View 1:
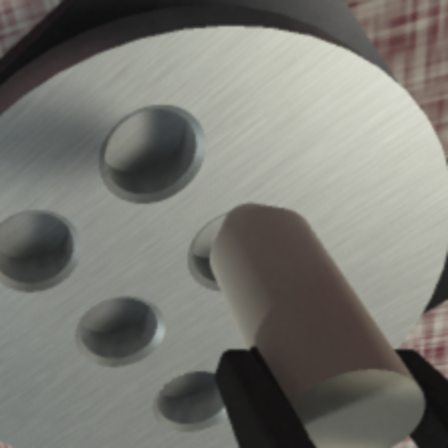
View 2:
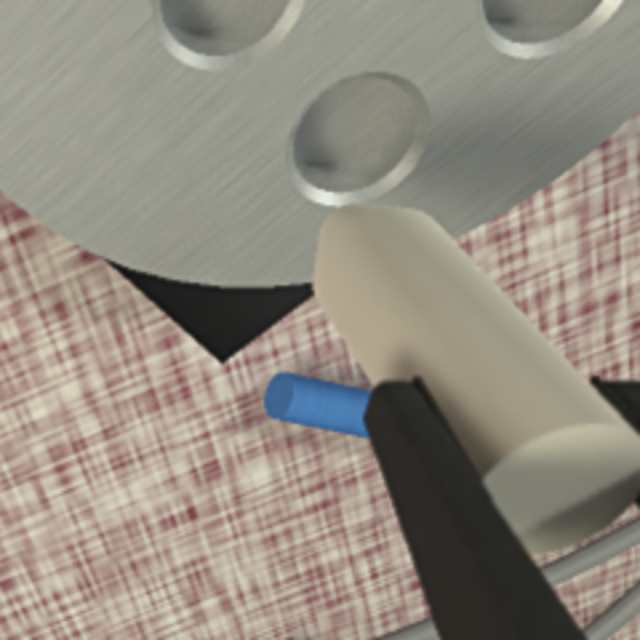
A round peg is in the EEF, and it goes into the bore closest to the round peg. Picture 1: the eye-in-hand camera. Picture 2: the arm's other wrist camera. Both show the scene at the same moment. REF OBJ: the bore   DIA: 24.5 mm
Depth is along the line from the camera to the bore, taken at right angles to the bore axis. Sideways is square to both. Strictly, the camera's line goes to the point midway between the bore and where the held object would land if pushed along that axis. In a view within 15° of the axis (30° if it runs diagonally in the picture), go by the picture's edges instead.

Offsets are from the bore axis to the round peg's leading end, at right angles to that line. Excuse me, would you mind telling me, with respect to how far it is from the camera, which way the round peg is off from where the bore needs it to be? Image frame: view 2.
Too near the camera
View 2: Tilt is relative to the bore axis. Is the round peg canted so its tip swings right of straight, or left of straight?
Left
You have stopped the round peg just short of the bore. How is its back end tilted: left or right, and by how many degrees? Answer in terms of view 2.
Right, 2°
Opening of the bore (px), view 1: (151,156)
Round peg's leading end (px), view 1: (245,222)
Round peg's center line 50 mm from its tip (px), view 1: (318,356)
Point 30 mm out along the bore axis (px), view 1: (177,207)
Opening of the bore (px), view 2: (357,141)
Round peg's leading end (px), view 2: (349,229)
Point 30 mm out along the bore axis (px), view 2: (416,213)
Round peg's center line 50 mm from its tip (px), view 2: (491,408)
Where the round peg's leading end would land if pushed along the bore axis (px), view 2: (287,141)
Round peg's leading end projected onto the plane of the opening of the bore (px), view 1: (204,158)
